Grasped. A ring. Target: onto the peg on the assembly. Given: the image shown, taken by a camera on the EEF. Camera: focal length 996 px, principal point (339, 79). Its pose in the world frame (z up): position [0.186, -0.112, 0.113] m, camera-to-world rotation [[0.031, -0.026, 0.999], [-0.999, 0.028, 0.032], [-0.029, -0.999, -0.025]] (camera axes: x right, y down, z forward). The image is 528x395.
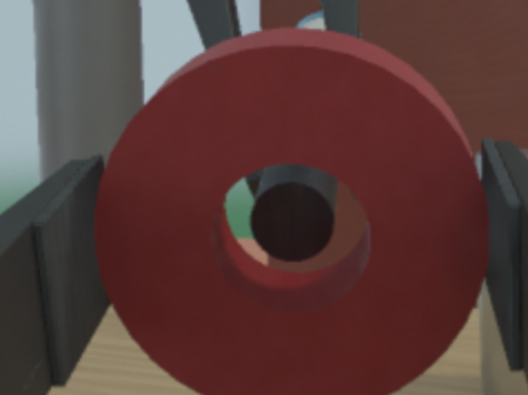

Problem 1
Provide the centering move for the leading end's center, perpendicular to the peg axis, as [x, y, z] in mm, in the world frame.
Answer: [0.8, 1.2, -4.0]
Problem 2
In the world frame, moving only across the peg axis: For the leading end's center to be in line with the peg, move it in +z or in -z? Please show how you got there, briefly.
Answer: Move right ≈ -0.3 mm, along [0.04, -0.97, -0.22]
Move away from the camera ≈ 4.3 mm, along [0.19, 0.22, -0.96]
z: -0.3 × -0.22 + 4.3 × -0.96 = -4.1 mm
=> -z
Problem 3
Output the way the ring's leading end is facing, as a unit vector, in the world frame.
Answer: [0.98, 0.00, 0.20]
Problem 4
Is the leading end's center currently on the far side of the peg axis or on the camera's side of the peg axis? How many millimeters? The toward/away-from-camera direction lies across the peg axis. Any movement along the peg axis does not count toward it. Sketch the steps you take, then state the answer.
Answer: Leading end at (297, 205), peg at (291, 222)
Gap along the axis ≈ 4.8 mm
Pushed straight on, it lands at (300, 192)
Its miss has a component of 31.4 px towards the camera
Scale that way ≈ 7.35 px/mm
Offset = 31.4 / 7.35 = 4.3 mm
=> 4.3 mm to the camera's side
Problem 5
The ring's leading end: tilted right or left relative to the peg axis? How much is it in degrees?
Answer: 0°
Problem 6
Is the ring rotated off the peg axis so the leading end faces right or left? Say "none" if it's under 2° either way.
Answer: none
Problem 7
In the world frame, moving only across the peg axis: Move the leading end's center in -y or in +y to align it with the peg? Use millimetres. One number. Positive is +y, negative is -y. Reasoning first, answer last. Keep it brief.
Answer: Move right ≈ -0.3 mm, along [0.04, -0.97, -0.22]
Move away from the camera ≈ 4.3 mm, along [0.19, 0.22, -0.96]
y: -0.3 × -0.97 + 4.3 × 0.22 = 1.2 mm
=> 1.2
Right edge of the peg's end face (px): (333, 230)
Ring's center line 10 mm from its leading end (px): (292, 235)
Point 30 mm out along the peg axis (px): (270, 331)
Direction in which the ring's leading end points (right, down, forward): [0.02, -0.22, 0.97]
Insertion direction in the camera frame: [0.02, -0.22, 0.97]
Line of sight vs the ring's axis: 20°
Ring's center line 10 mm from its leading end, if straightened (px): (291, 235)
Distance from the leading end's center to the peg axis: 4.3 mm
